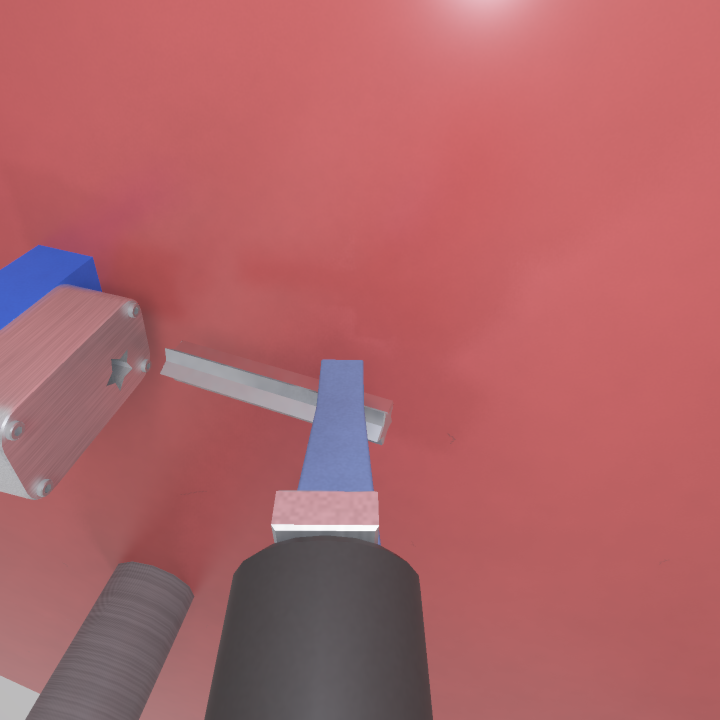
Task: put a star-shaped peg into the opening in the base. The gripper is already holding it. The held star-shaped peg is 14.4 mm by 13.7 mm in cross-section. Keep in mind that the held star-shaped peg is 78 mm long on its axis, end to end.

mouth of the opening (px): (119, 370)
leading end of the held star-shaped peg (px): (173, 360)
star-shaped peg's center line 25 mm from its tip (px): (235, 378)
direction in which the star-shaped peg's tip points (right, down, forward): [-0.93, -0.25, 0.27]
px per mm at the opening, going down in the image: 2.8
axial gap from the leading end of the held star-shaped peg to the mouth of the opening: 22.3 mm
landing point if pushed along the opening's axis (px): (113, 345)
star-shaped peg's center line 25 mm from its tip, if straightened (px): (242, 376)
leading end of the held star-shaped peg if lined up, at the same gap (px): (177, 384)
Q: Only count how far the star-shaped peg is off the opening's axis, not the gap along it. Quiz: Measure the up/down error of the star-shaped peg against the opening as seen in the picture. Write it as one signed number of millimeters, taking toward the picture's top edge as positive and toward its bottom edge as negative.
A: +8.1 mm
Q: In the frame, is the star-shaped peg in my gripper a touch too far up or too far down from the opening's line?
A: up
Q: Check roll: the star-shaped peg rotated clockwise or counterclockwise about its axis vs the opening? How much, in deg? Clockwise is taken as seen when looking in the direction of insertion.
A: 0.5° counterclockwise
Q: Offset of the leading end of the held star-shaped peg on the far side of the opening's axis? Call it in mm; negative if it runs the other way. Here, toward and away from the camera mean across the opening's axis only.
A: -8.9
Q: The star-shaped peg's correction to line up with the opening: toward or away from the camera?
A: Away
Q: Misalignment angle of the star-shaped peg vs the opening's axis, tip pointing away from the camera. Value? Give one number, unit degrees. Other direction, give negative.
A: +11.5
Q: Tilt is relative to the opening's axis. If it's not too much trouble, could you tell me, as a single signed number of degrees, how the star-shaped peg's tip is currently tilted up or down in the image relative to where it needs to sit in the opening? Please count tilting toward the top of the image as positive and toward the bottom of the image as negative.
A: +3.2°
